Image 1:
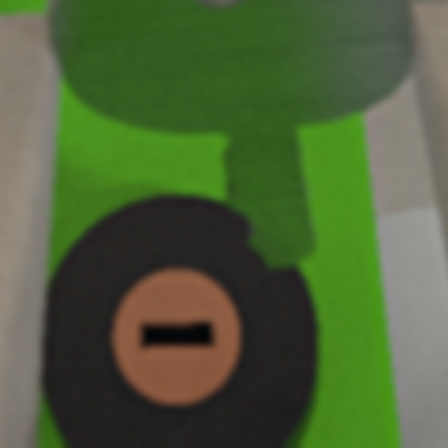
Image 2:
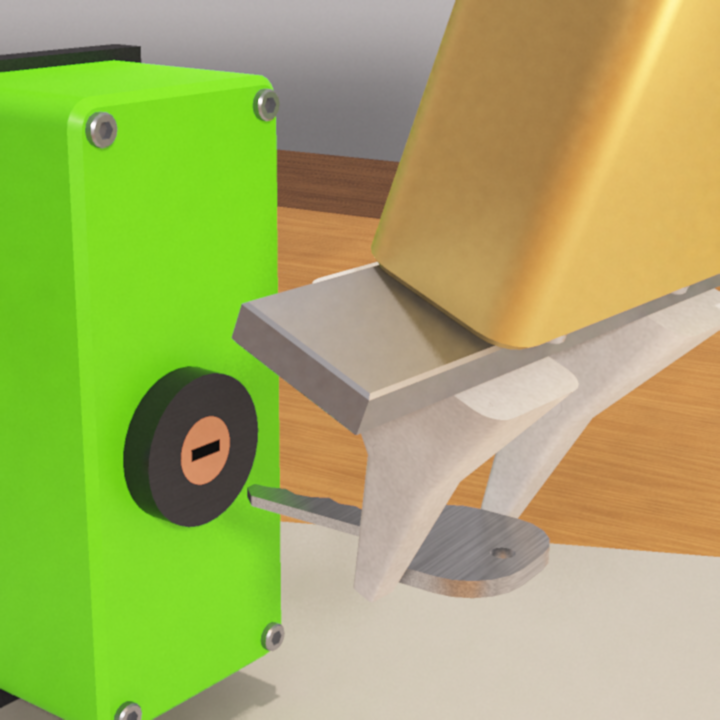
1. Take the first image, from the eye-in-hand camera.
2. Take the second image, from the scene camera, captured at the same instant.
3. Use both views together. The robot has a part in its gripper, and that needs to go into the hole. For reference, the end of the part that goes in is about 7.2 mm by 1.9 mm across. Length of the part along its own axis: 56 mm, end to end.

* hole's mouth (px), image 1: (176, 334)
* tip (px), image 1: (279, 257)
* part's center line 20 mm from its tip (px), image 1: (259, 162)
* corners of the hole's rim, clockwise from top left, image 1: (139, 323), (213, 321), (214, 346), (139, 348)
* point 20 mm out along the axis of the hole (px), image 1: (164, 258)
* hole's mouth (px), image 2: (205, 450)
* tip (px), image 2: (250, 490)
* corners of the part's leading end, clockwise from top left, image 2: (246, 487), (254, 483), (254, 493), (247, 497)
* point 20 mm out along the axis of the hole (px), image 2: (285, 474)
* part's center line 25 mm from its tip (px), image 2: (369, 523)
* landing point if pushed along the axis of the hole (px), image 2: (163, 462)
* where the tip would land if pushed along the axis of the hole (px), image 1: (282, 340)
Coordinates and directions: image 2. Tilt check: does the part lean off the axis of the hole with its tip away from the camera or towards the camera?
towards
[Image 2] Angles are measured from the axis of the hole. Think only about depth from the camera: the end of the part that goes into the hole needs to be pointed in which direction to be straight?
Away from the camera
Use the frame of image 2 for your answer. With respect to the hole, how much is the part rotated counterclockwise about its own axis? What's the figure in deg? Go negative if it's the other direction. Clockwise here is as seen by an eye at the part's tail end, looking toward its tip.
0
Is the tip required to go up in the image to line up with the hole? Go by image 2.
yes
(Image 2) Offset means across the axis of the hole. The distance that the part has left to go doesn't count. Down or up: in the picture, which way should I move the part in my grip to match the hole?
up
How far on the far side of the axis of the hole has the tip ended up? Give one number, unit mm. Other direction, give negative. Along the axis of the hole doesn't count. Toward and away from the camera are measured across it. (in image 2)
-10.1
